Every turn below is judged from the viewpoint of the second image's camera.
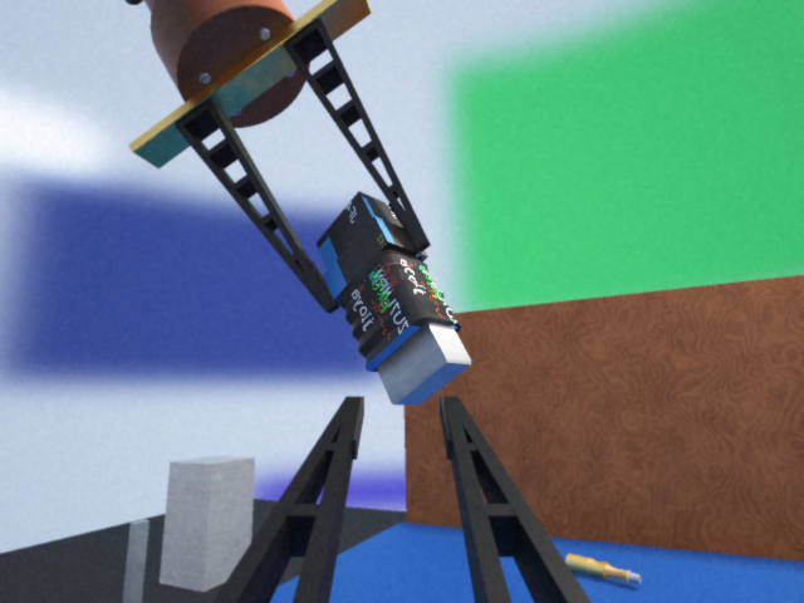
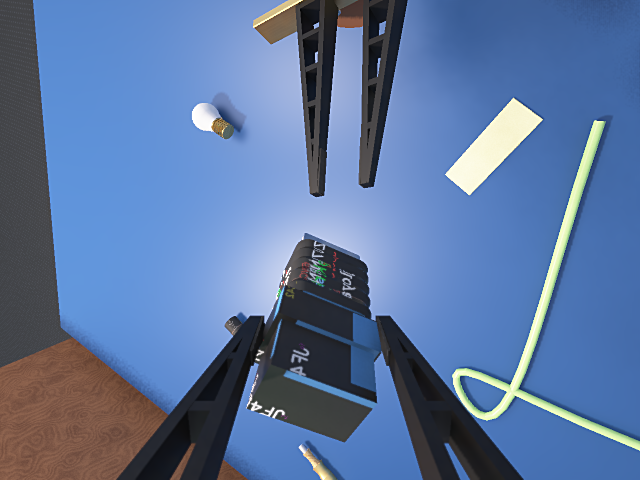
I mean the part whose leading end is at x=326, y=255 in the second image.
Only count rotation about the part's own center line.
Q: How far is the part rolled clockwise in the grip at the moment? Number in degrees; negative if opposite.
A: 24
